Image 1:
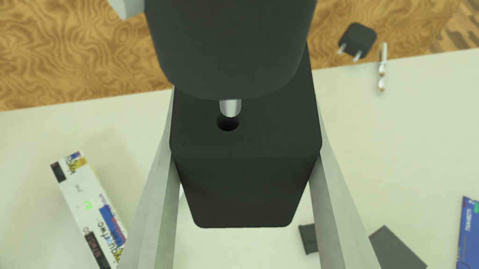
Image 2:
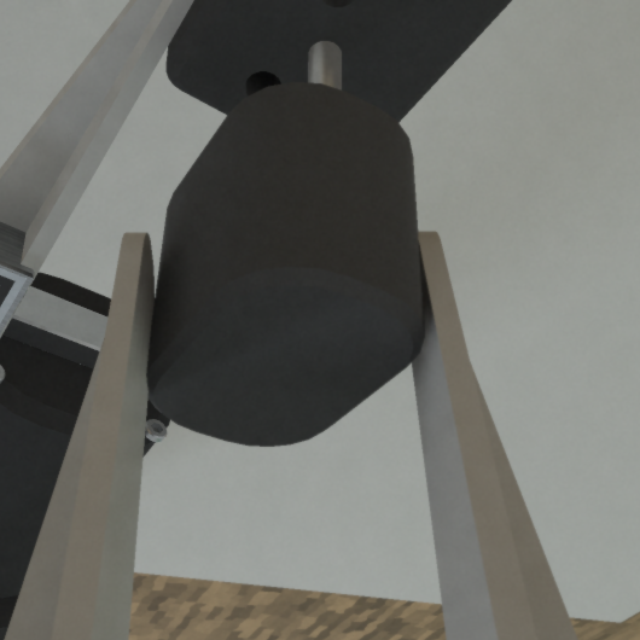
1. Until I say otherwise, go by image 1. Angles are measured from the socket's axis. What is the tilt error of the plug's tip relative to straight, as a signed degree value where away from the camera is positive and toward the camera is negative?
+6°

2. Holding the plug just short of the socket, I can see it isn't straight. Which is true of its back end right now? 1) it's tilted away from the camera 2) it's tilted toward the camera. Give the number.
2

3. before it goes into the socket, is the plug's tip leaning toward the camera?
no

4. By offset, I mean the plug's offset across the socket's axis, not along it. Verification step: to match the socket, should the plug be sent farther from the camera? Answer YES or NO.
YES

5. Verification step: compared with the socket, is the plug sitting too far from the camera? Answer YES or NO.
NO

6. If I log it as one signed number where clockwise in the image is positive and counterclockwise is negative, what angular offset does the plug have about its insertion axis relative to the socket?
-4°

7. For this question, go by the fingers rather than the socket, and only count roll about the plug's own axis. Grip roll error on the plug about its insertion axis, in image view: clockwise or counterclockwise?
clockwise

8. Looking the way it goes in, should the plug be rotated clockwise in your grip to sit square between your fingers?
No
